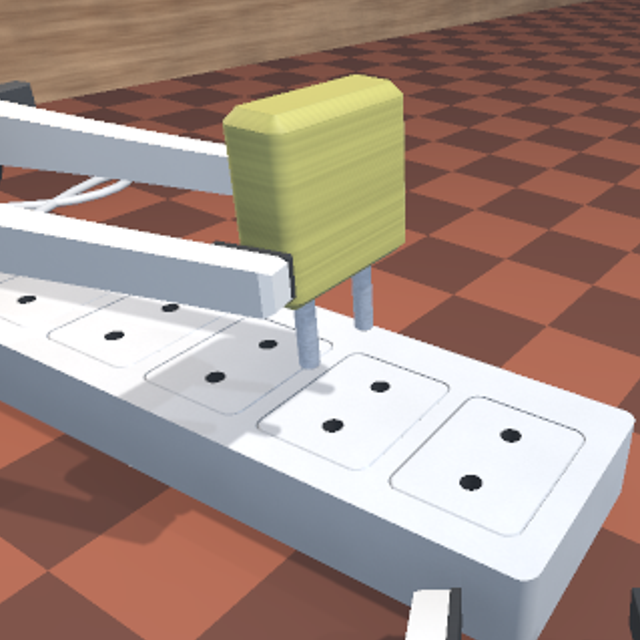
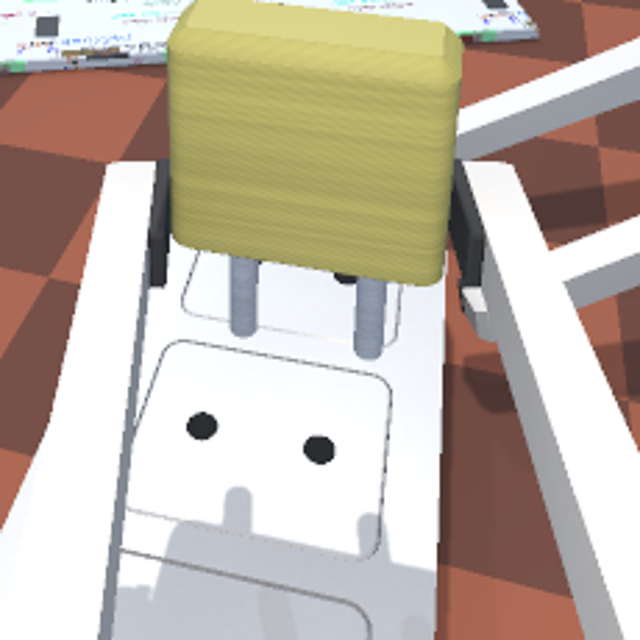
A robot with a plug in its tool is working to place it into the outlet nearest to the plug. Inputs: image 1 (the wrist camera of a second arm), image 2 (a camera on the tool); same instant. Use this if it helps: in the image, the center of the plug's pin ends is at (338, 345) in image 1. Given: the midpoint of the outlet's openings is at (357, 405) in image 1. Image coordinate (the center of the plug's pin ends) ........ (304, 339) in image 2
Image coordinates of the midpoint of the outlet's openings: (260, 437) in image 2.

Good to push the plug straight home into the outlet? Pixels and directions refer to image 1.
Not yet. Move the plug 3.6 mm to the right and 5.6 mm further from the camera. Then guide it straight in.
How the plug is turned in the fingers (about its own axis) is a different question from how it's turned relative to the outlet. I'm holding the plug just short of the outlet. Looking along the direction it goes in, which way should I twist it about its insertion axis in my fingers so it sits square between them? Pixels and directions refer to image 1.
Counterclockwise
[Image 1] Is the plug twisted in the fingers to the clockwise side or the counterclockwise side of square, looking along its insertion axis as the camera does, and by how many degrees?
the clockwise side, 12.5 degrees
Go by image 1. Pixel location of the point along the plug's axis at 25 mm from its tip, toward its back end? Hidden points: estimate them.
(330, 241)
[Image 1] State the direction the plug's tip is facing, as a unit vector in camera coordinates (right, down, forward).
[-0.05, 0.85, 0.53]
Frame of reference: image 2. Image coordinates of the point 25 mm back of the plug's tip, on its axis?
(309, 205)
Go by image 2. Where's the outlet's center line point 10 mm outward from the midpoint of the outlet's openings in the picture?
(260, 390)
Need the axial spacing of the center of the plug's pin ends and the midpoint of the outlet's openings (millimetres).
20.8
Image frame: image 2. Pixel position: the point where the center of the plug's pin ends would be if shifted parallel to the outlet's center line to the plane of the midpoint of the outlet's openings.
(301, 441)
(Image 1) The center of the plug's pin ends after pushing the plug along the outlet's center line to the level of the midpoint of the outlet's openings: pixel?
(343, 420)
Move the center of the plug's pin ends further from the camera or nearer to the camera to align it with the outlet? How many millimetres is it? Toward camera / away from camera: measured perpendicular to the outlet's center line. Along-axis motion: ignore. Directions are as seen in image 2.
0.3 mm further
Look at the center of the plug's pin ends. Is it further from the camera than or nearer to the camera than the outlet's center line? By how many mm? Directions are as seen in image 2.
0.3 mm nearer
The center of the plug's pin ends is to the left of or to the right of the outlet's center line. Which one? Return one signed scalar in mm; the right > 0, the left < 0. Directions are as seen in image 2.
6.6
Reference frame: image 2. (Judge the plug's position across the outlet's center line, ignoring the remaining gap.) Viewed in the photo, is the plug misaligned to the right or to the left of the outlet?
Right
